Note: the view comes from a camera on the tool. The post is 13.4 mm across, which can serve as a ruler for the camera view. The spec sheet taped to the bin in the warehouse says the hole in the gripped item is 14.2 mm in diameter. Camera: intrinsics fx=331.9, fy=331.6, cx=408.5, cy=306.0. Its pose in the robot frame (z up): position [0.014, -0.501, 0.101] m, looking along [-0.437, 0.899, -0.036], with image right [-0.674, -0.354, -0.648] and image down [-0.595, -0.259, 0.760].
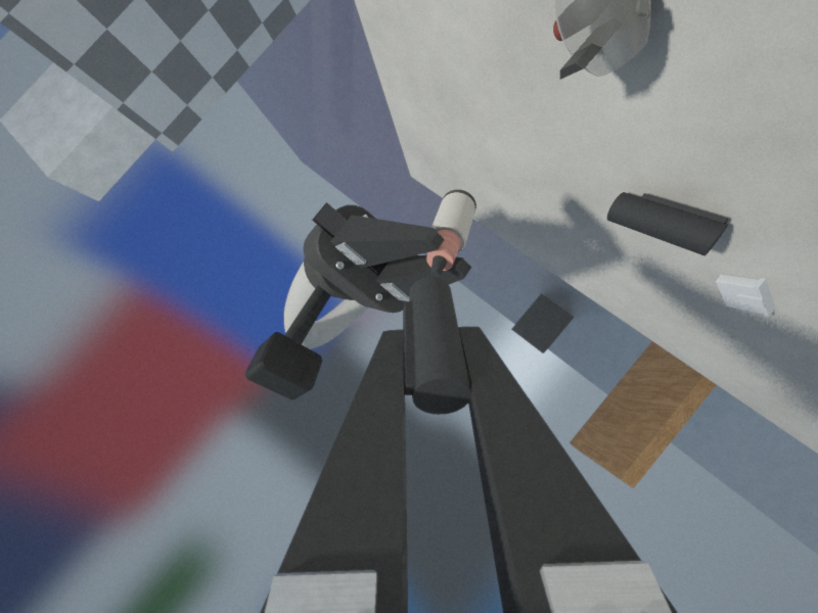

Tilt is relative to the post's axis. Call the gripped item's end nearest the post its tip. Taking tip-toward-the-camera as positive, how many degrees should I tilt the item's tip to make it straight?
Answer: 16.4 degrees

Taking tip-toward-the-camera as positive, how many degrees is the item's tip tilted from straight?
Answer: -16.4 degrees

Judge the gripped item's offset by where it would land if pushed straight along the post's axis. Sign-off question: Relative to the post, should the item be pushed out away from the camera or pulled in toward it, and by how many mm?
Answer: Out away from the camera, 4.3 mm

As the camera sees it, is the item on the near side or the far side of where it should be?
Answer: the near side

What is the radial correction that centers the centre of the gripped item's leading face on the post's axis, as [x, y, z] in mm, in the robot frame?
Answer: [-2.1, 3.0, 2.4]

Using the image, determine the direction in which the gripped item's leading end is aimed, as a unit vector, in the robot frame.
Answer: [0.04, 0.87, -0.49]

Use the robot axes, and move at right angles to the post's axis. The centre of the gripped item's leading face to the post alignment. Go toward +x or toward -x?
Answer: -x

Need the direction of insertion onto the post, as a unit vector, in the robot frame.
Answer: [0.00, 0.63, -0.78]

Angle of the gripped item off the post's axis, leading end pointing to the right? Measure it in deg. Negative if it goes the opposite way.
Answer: -14.6
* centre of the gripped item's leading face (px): (430, 293)
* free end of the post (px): (434, 275)
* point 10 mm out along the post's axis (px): (429, 292)
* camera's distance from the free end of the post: 14.3 cm
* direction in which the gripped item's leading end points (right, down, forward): [-0.02, -0.63, 0.78]
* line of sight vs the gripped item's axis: 36.8°
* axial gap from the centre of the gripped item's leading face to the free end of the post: 0.0140 m
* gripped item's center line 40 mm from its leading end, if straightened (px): (399, 385)
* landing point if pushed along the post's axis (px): (438, 269)
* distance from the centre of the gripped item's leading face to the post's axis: 0.0044 m
